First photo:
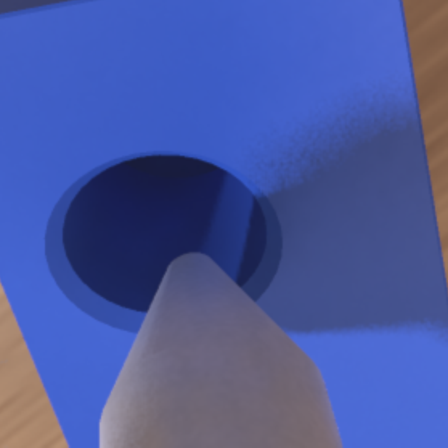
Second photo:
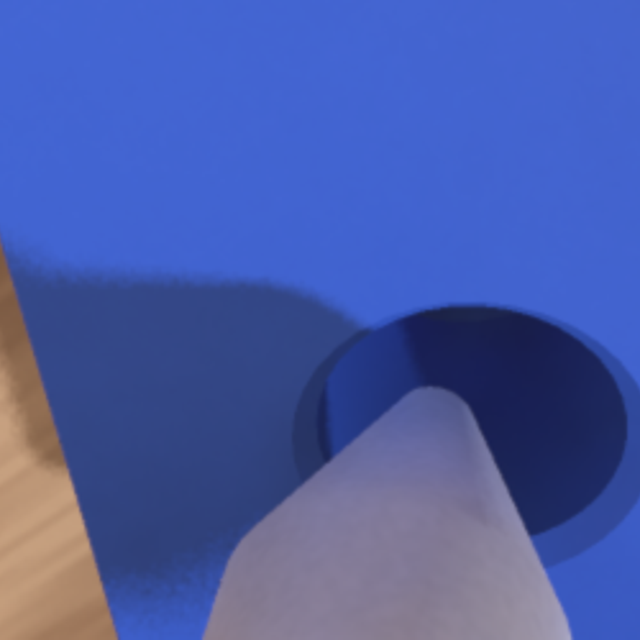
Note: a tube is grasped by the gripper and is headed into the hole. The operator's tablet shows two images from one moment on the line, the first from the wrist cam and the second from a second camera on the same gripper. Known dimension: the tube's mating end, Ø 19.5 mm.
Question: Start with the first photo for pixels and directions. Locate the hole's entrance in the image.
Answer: (164, 247)
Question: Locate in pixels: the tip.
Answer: (191, 271)
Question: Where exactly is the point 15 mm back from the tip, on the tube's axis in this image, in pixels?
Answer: (211, 392)
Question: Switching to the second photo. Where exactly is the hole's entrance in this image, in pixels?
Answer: (471, 446)
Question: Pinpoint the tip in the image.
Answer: (435, 418)
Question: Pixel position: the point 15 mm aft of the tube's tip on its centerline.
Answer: (399, 598)
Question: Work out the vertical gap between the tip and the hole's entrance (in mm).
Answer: 1 mm
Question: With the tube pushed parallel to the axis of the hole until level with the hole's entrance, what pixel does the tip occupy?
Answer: (435, 412)
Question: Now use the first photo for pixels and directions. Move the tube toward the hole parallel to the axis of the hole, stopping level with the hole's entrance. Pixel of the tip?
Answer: (191, 267)
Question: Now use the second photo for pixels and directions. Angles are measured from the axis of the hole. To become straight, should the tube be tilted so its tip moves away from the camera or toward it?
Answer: It should be tilted so its tip moves toward the camera.
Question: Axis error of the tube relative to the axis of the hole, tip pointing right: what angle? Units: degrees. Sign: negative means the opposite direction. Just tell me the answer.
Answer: 8
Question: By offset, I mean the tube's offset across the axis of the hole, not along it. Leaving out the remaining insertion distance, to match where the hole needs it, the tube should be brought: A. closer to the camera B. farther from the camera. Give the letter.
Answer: B
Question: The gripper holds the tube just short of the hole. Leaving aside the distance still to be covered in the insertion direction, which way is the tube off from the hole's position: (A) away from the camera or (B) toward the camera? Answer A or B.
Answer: B
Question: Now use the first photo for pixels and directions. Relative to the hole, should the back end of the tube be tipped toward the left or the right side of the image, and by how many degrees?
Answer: Toward the left side, 9 degrees
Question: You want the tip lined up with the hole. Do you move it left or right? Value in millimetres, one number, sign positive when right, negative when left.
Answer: -3
